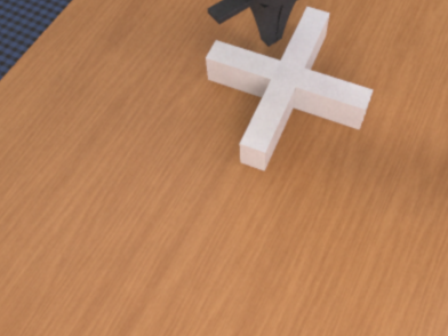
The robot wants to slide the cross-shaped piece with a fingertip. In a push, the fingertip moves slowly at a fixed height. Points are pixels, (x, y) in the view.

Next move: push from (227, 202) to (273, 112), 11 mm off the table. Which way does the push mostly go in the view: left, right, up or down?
up

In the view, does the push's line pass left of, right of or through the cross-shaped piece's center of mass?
Through it

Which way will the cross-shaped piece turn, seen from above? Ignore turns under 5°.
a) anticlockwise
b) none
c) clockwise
b
